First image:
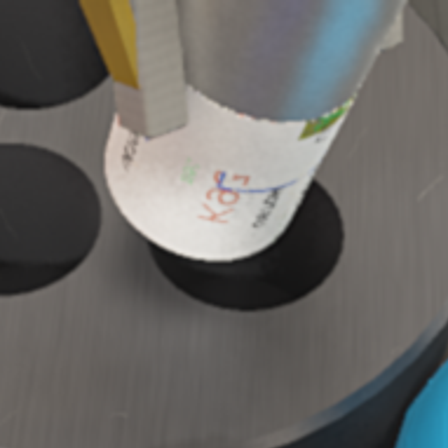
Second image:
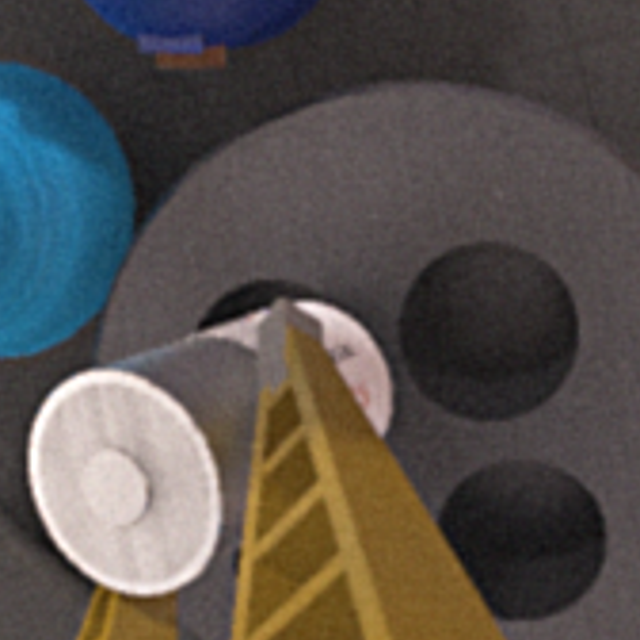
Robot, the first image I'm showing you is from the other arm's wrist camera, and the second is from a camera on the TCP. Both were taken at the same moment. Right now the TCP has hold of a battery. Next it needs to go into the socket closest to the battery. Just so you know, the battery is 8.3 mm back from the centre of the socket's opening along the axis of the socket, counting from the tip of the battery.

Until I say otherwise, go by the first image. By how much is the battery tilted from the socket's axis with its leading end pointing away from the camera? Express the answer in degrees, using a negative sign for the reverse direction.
3
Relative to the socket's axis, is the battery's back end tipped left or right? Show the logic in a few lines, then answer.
Leading end at x=200, y=177
30 mm back along its center line: x=253, y=47
If it were straight, that would be at x=207, y=33
The difference has a component of 47.1 px right
At about 6.81 px/mm, that's 47.1 / 6.81 = 6.9 mm
Its back end leans asin(6.9 / 30) = 13° that way, so its leading end points left
=> right
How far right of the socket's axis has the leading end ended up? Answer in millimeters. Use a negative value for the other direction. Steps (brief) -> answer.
Leading end at x=200, y=177, socket at x=245, y=230
Gap along the axis ≈ 8.3 mm
Pushed straight in, it lands at x=199, y=210
Its miss has a component of 47.4 px left
Scale that way ≈ 5.77 px/mm
Offset = 47.4 / 5.77 = 8.2 mm
=> -8.2
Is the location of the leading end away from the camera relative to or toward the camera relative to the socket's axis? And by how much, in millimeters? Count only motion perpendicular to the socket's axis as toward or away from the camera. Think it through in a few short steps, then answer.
The first image: leading end at x=200, y=177, socket at x=245, y=230
The second image: leading end at x=309, y=390, socket at x=274, y=366
Let g be the gap along the axis, d the offset away from the first image's camera, and s the offset to the right in the first image
s ≈ -8.2 mm
In the first image it looks 8.1 mm out along the axis: 0.65 g + 0.76 d + 0.02 s = 8.1
In the second image it looks 7.7 mm across the axis (down is positive): 0.84 d - 0.55 s = 7.7
Solving: g = 8.3 mm, d = 3.8 mm
=> 3.8 mm away
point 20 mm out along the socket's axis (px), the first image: x=253, y=146
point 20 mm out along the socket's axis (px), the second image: x=247, y=392
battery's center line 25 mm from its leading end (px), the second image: x=243, y=423
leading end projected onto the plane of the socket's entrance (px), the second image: x=318, y=379
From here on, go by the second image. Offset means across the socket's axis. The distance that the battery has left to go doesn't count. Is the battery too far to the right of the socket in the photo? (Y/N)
Y
